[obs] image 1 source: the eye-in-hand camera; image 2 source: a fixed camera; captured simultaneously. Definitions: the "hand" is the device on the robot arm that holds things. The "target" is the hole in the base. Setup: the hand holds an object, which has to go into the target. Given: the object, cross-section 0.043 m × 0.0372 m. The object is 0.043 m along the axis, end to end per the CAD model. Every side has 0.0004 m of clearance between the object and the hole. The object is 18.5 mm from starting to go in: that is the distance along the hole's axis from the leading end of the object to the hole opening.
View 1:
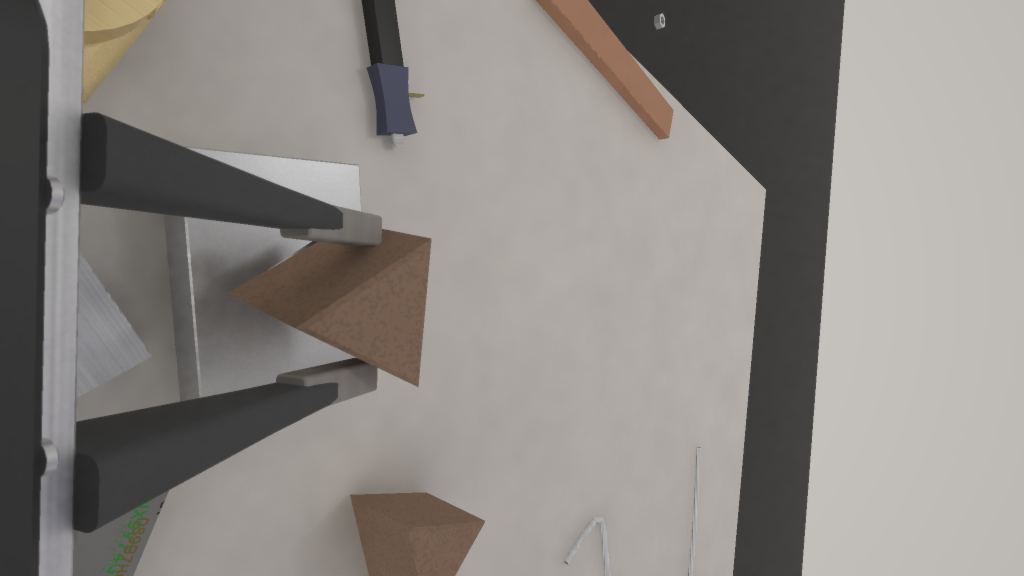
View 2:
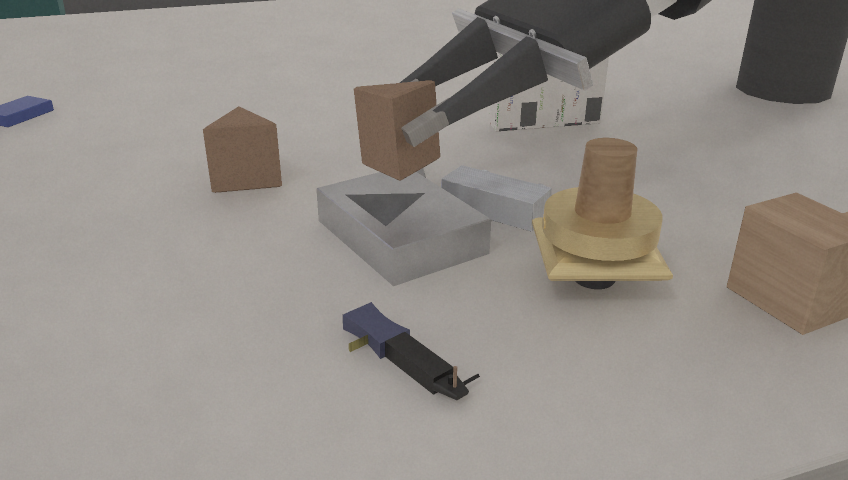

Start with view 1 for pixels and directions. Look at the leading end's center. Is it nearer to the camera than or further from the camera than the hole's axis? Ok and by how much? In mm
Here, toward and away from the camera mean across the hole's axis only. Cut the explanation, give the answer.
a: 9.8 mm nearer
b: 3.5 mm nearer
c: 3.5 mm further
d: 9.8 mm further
a
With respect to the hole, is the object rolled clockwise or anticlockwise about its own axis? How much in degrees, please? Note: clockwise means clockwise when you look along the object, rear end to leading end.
clockwise, 2.4 degrees
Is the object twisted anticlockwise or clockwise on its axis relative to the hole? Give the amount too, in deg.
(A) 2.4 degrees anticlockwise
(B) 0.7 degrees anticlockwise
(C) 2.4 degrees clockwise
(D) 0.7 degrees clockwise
C
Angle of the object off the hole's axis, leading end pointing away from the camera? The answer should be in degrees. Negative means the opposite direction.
-1.5
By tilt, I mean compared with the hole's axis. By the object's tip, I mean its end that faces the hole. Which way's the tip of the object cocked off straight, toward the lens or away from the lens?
Toward
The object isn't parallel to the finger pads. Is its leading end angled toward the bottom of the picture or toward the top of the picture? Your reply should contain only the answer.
up
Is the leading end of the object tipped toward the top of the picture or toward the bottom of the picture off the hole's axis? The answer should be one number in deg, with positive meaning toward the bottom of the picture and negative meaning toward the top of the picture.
-8.6
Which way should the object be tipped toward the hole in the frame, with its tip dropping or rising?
dropping
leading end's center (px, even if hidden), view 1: (310, 288)
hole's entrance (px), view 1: (311, 285)
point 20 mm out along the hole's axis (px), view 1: (341, 287)
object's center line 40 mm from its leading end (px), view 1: (383, 317)
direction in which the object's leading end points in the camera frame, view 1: [-0.74, -0.19, 0.64]
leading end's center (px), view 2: (400, 168)
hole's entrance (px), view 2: (385, 204)
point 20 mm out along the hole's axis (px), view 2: (384, 169)
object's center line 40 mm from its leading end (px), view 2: (393, 93)
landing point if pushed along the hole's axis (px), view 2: (401, 200)
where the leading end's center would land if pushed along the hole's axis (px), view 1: (283, 286)
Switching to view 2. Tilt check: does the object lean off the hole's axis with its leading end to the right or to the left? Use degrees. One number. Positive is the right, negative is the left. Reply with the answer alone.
+4.6
